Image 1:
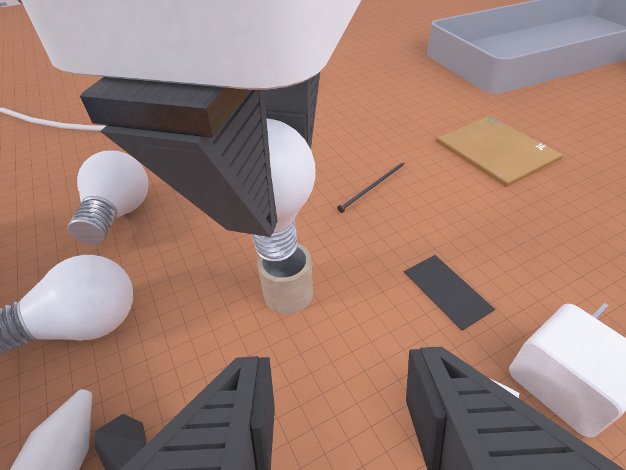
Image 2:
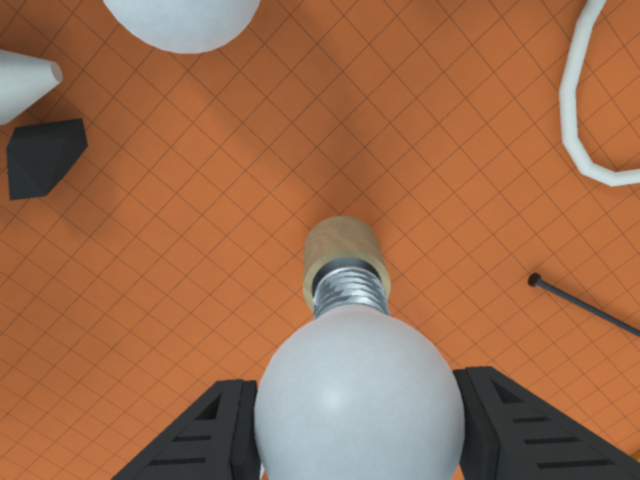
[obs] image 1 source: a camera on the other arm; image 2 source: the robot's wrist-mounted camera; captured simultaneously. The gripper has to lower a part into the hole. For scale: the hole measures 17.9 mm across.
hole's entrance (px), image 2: [346, 288]
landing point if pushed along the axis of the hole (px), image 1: [278, 259]
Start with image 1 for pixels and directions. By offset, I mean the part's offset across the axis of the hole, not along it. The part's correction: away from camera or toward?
Toward the camera.
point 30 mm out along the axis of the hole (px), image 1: [277, 204]
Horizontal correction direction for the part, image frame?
right
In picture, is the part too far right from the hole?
No
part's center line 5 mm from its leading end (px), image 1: [275, 237]
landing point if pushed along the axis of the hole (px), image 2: [347, 280]
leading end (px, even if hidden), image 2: [349, 296]
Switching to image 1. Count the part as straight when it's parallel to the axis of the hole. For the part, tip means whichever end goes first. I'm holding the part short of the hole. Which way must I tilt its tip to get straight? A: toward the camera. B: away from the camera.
A
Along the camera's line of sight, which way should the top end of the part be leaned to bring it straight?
Away from the camera
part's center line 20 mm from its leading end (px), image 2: [353, 349]
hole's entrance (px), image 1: [284, 260]
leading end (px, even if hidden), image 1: [276, 245]
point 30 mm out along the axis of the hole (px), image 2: [358, 366]
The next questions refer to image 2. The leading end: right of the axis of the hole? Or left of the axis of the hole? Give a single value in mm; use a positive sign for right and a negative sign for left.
0.4
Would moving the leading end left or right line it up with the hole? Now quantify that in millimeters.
0.4 mm left
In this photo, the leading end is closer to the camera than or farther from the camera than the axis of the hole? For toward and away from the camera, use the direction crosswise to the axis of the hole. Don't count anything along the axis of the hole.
closer
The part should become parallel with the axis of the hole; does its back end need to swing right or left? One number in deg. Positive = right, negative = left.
2.7
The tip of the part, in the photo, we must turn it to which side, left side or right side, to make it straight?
left
